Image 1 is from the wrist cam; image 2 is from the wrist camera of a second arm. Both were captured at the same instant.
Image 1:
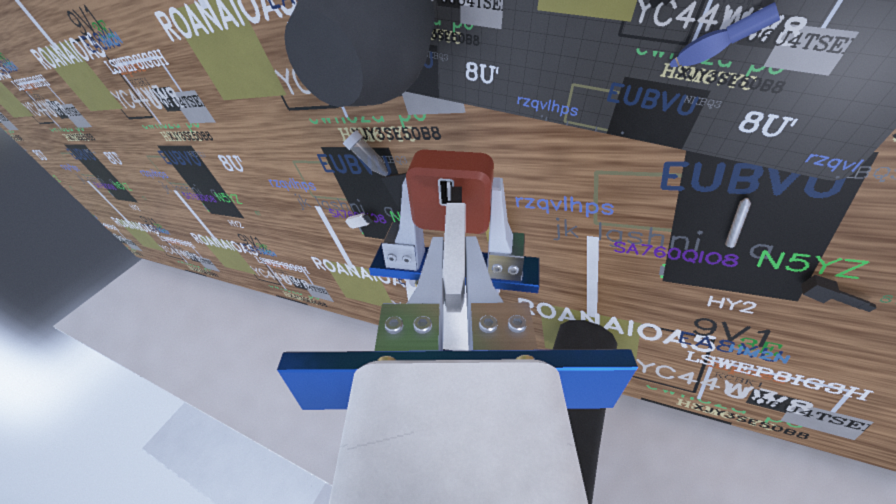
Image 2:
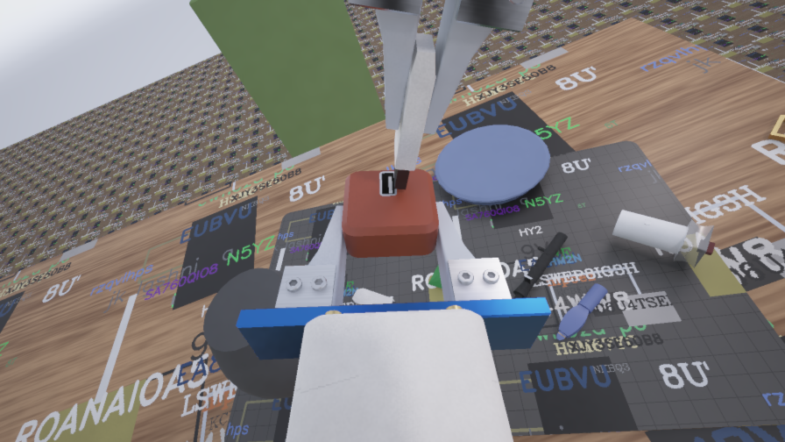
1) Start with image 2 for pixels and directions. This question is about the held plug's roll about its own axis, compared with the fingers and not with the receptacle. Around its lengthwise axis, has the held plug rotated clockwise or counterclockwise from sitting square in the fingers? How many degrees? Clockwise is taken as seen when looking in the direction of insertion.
0 degrees
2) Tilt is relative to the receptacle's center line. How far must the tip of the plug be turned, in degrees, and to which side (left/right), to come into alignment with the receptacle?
8 degrees, right
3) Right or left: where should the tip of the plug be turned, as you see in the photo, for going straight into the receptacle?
right
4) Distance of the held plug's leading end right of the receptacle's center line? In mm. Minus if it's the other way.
4.7
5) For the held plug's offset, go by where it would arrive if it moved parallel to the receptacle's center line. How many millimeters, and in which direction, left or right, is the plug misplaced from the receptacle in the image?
4.7 mm, right
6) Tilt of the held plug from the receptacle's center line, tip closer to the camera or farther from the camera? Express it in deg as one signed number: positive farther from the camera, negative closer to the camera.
2
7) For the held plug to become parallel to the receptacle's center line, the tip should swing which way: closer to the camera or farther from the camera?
closer
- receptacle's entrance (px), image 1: [446, 192]
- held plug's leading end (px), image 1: [456, 197]
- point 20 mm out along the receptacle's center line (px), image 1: [437, 224]
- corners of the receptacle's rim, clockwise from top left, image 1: [439, 180], [451, 181], [452, 204], [441, 203]
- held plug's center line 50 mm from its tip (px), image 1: [453, 296]
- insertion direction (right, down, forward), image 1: [0.17, -0.72, 0.67]
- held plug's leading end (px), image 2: [399, 178]
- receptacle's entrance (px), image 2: [388, 183]
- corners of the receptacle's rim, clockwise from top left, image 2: [381, 173], [393, 172], [394, 194], [382, 194]
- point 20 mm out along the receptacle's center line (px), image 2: [386, 142]
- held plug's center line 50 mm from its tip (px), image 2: [422, 53]
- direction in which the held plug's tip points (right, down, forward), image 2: [-0.11, 0.61, 0.78]
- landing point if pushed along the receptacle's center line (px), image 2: [399, 183]
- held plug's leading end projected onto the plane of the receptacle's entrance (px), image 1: [457, 193]
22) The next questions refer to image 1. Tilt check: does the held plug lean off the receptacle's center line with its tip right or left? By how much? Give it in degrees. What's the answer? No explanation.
left, 8 degrees
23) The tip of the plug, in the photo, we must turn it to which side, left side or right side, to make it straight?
right
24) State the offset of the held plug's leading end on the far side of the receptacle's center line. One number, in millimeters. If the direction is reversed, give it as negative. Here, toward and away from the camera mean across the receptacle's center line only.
-1.0
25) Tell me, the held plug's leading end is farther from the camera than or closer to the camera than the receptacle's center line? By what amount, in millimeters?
closer, 1.0 mm
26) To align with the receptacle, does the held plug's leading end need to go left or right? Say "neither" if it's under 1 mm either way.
left
